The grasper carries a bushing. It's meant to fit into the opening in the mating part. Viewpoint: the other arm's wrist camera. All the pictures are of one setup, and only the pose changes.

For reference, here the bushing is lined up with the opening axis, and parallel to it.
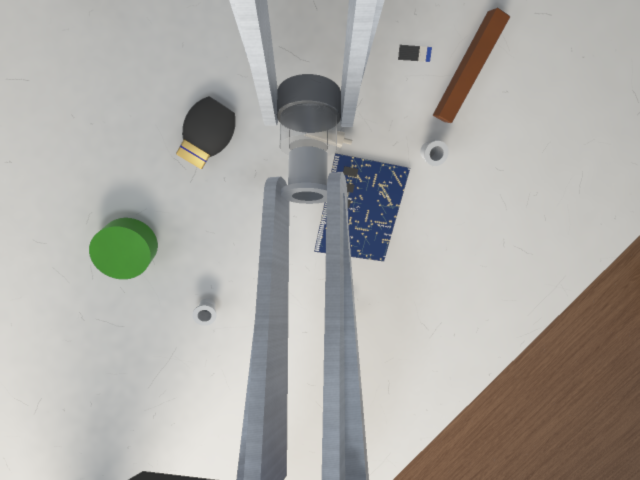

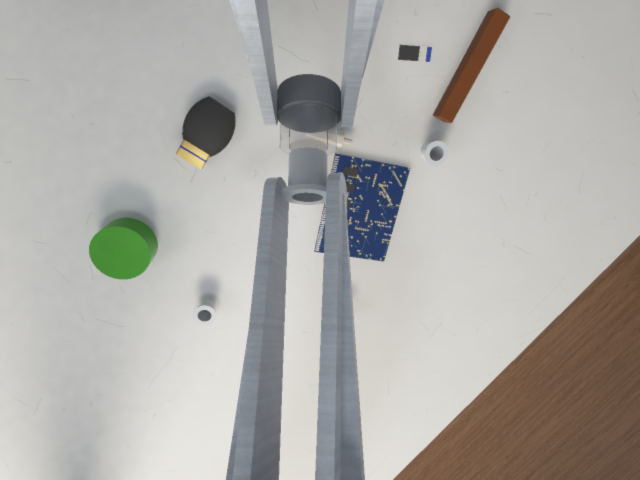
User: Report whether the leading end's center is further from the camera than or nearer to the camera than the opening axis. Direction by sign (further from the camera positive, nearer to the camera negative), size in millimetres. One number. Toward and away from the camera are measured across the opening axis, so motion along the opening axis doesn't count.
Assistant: 0.0
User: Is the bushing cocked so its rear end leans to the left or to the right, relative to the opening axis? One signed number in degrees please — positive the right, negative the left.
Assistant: 0

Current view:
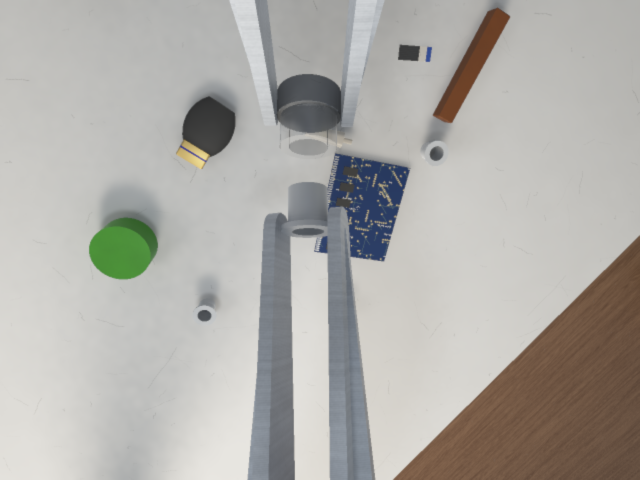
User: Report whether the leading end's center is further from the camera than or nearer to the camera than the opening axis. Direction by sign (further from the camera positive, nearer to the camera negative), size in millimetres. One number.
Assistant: 0.0
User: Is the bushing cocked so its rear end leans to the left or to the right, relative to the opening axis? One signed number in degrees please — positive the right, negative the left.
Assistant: 2

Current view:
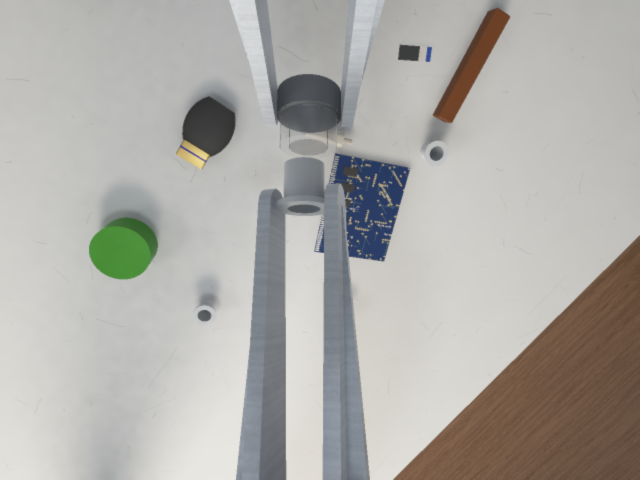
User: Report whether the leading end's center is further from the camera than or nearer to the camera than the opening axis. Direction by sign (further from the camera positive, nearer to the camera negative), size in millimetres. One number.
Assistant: -5.3
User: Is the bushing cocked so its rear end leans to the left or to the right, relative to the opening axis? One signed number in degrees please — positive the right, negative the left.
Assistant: 1

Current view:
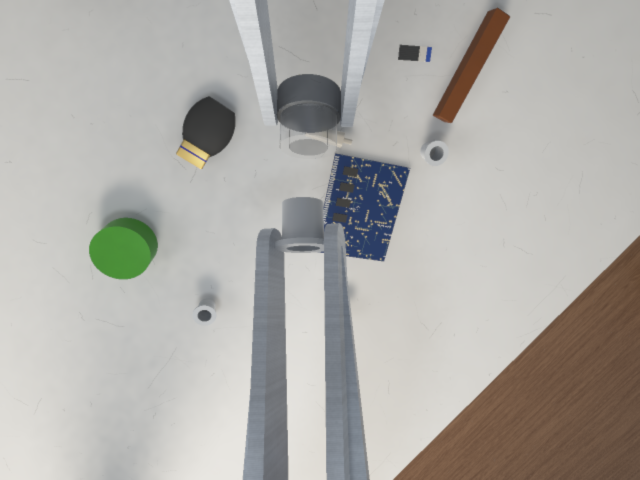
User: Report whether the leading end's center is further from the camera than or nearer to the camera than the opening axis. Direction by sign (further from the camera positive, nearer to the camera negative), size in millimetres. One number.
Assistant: -5.1
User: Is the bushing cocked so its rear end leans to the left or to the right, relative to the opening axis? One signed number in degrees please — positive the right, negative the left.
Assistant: 2

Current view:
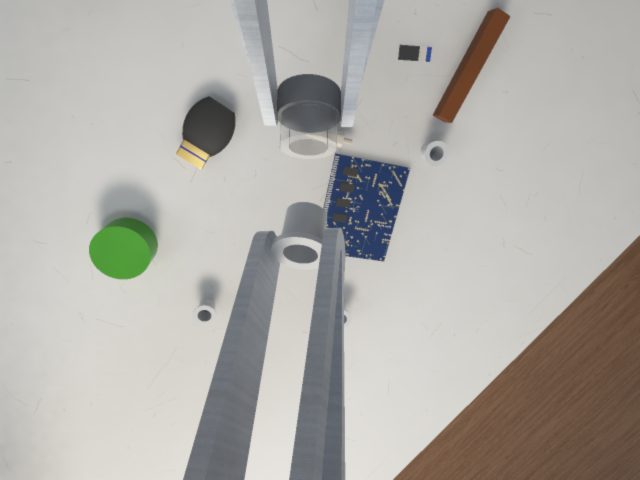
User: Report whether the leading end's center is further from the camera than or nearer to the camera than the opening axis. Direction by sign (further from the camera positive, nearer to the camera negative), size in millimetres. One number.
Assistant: -5.4
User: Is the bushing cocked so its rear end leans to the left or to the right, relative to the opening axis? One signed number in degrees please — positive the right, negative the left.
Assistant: -6

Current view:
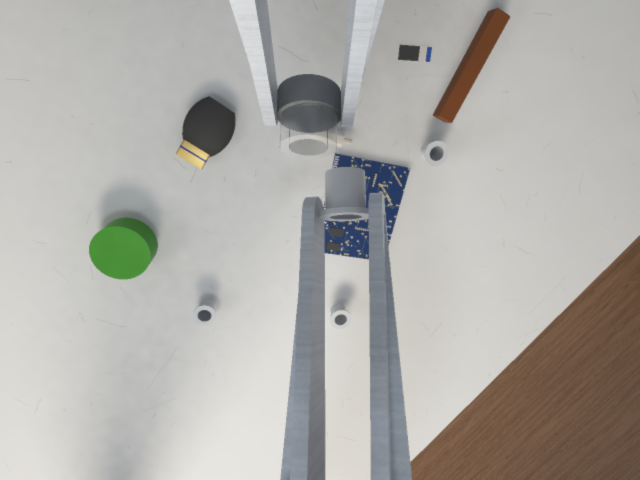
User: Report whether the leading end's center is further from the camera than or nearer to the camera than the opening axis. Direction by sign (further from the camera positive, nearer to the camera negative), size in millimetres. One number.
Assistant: -3.8
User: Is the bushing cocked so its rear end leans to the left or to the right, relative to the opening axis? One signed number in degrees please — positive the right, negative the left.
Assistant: 1

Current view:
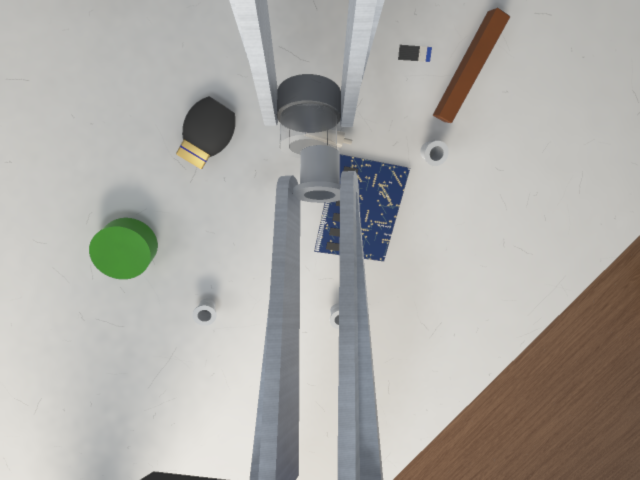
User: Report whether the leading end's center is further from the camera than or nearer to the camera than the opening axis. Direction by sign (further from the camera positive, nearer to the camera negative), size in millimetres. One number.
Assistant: -0.6
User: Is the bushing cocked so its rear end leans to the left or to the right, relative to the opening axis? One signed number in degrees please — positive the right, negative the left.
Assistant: 0
